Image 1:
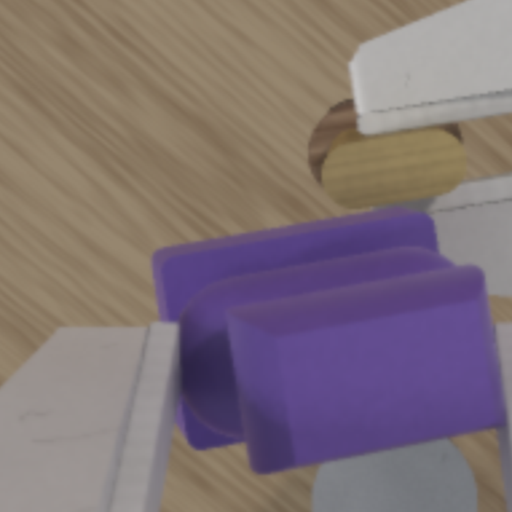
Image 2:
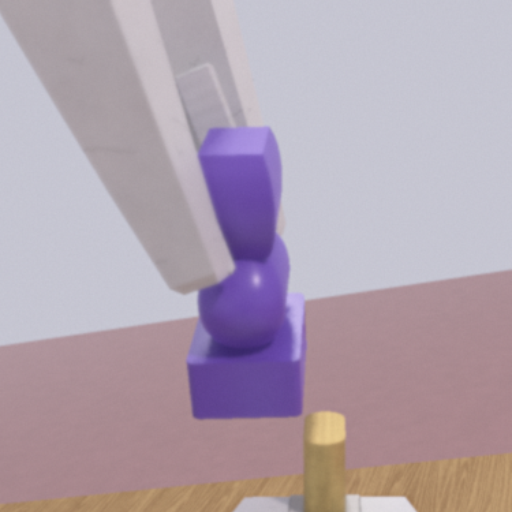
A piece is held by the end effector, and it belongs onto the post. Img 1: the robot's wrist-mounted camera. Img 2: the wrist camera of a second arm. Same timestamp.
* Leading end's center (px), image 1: [293, 316]
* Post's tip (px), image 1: [394, 169]
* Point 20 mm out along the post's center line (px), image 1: [399, 180]
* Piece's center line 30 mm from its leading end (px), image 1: [360, 362]
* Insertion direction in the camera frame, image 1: [0.01, 0.04, 1.00]
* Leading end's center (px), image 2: [253, 379]
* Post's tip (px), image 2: [324, 427]
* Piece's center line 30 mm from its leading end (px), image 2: [239, 202]
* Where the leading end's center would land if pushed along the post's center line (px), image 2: [253, 402]
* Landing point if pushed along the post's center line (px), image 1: [295, 311]

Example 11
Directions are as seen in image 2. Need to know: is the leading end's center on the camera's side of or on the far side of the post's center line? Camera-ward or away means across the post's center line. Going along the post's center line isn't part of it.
Far side

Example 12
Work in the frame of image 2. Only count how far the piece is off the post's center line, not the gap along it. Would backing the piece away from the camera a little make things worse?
Yes

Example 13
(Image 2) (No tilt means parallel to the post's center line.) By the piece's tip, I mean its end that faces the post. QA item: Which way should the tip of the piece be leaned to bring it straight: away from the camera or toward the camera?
The tip should be leaned 11.4° toward the camera.

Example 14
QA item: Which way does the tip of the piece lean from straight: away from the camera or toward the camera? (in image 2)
The tip leans 11.4° away from the camera.

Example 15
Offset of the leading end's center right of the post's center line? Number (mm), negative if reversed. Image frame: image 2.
-11.0

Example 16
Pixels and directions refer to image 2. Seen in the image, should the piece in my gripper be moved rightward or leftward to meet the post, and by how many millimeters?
Rightward, 11.0 mm

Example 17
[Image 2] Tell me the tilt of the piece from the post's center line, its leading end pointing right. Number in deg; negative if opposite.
+2.1

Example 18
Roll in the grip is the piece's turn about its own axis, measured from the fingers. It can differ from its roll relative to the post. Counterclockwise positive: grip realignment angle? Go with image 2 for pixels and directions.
-9.1°

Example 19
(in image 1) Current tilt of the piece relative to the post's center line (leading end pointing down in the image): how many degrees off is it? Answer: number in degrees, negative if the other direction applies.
+0.4

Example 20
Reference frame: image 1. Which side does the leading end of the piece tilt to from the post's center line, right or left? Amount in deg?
Left, 11.6 degrees

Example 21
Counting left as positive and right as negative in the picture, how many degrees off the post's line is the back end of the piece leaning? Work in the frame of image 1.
-11.6°

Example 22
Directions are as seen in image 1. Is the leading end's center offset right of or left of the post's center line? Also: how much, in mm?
Left, 9.3 mm
